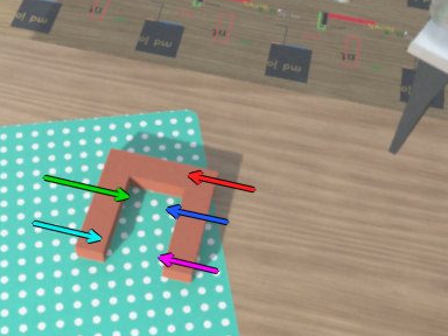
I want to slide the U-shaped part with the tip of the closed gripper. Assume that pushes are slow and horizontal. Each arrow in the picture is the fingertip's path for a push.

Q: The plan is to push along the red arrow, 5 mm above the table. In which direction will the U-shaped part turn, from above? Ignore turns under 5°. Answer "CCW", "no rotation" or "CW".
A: CCW

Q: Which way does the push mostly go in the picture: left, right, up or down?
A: left
